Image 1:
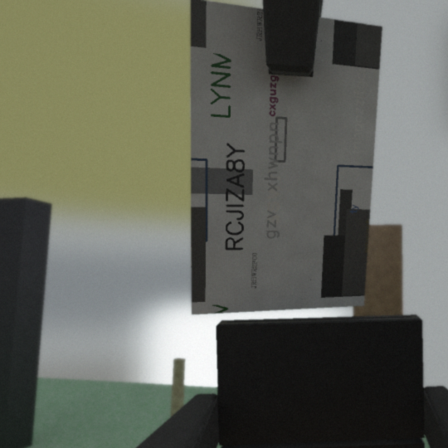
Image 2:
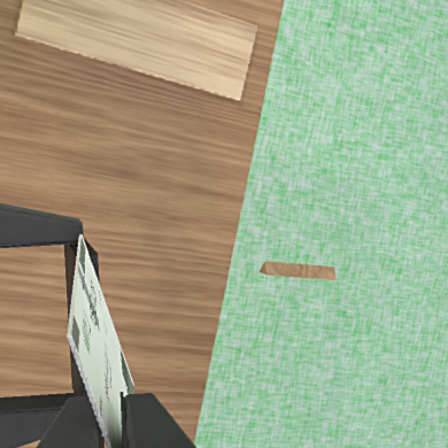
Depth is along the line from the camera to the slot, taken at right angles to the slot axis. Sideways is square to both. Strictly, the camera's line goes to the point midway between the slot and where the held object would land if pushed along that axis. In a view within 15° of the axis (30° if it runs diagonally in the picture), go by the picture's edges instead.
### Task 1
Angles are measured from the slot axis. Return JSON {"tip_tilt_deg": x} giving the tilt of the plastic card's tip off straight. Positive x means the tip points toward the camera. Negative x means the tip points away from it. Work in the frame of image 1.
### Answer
{"tip_tilt_deg": -9}
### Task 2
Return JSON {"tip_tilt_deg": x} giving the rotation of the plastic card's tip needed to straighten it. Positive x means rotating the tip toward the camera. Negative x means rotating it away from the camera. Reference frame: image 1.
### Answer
{"tip_tilt_deg": 9}
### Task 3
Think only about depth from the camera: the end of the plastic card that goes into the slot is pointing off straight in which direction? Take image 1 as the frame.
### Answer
Away from the camera
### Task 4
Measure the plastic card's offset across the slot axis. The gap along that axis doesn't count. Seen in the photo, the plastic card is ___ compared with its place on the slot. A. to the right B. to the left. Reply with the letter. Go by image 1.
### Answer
B
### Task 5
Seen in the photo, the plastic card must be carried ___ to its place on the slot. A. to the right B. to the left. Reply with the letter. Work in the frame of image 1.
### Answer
A
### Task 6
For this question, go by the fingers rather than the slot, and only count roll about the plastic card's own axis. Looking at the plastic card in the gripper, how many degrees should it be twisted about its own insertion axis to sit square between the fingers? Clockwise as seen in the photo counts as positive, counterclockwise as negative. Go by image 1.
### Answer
16°
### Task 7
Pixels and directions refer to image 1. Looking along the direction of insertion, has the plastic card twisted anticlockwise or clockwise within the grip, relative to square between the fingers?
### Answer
anticlockwise
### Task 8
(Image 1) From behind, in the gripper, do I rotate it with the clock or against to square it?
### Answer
with
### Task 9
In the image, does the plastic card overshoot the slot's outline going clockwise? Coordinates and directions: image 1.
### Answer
No.
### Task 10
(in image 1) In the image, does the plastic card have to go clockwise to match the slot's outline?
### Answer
Yes.
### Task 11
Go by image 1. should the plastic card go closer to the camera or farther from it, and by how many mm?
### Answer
closer to the camera, 6 mm
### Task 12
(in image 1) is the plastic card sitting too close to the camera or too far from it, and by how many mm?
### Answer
too far from the camera, 6 mm
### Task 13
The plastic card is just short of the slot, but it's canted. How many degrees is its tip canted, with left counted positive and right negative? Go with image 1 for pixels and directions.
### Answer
+4°
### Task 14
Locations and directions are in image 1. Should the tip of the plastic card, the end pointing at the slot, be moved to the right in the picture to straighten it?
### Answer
Yes
